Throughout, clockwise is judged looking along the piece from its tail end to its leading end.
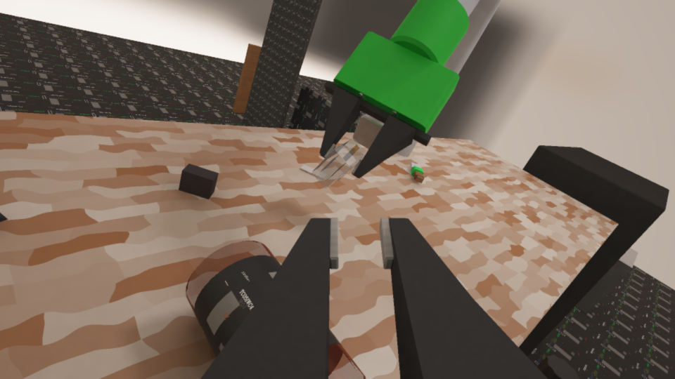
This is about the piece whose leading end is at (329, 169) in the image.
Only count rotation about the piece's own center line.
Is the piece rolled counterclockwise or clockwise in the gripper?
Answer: counterclockwise
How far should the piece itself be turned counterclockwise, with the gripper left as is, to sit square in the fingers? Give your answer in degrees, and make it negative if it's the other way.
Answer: -20
